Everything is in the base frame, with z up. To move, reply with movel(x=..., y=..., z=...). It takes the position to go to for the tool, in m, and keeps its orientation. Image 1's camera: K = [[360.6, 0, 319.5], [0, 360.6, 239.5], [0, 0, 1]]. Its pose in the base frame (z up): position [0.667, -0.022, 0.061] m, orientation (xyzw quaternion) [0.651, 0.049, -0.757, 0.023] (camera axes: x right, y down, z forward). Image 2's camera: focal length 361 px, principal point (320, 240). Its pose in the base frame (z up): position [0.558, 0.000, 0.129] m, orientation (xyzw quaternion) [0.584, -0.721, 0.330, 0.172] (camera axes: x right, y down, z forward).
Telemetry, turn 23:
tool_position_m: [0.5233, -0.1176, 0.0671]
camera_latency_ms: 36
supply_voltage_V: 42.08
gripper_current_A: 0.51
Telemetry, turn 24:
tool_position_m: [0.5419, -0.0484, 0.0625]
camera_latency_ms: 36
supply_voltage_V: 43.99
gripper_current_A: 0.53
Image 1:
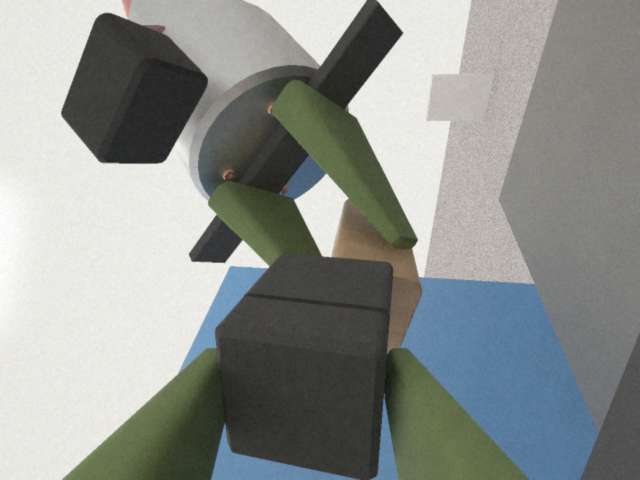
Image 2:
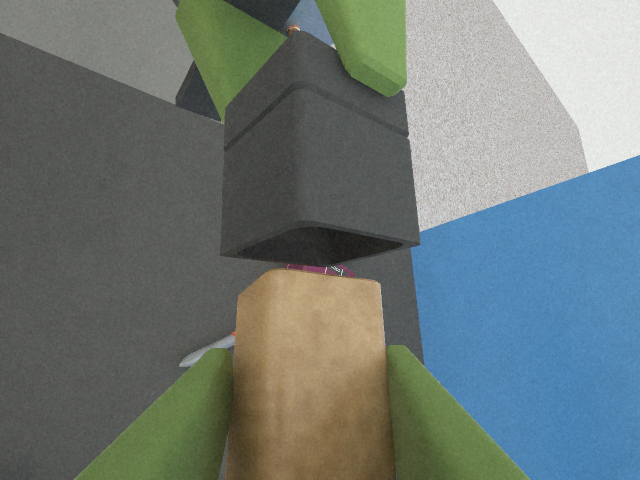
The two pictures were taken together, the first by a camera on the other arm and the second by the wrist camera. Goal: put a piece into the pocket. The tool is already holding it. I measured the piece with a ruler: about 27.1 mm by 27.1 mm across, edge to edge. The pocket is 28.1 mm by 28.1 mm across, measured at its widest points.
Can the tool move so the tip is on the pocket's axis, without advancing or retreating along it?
movel(x=0.5422, y=-0.0447, z=0.0718)
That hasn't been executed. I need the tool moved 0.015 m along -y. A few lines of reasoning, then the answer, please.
Now at [0.5419, -0.0484, 0.0625]
Move by [0.0000, -0.0150, 0.0000]
x: 0.5419 + 0.0000 = 0.5419
y: -0.0484 - 0.0150 = -0.0634
z: 0.0625 + 0.0000 = 0.0625
Answer: movel(x=0.5419, y=-0.0634, z=0.0625)
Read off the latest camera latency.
36 ms
